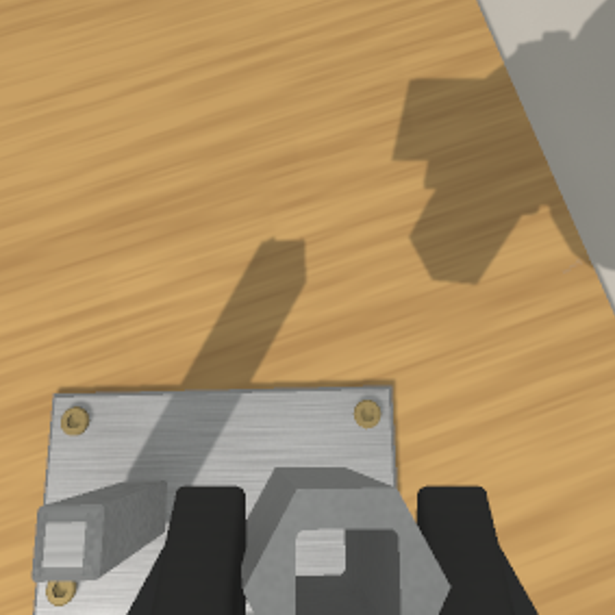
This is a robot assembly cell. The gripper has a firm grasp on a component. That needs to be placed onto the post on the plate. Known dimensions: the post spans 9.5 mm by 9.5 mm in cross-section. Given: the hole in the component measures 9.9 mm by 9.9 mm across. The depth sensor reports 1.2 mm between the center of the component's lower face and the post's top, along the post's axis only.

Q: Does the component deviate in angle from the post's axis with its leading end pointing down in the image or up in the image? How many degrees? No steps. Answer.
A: 0°

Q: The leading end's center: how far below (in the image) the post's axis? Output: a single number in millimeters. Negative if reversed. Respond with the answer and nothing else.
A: -1.4

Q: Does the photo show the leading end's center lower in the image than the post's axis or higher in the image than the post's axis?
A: higher

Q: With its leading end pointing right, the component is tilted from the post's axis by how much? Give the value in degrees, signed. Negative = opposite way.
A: -6

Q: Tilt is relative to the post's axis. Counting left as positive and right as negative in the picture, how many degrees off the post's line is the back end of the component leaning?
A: -6°

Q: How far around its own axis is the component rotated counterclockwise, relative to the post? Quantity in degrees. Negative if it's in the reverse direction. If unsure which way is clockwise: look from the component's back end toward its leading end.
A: -1

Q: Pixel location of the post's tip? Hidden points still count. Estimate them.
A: [64, 544]

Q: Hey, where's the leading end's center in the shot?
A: [309, 534]

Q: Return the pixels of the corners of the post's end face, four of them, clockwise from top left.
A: [39, 513], [94, 512], [90, 575], [33, 577]

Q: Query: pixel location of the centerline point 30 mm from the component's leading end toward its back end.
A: [335, 571]

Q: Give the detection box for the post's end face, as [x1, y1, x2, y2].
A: [33, 512, 94, 577]

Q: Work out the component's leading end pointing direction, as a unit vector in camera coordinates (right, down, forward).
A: [-0.11, 0.36, 0.92]

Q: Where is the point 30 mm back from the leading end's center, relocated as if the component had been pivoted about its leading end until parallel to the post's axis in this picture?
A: [304, 570]

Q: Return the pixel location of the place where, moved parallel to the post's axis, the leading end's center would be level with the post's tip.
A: [309, 533]
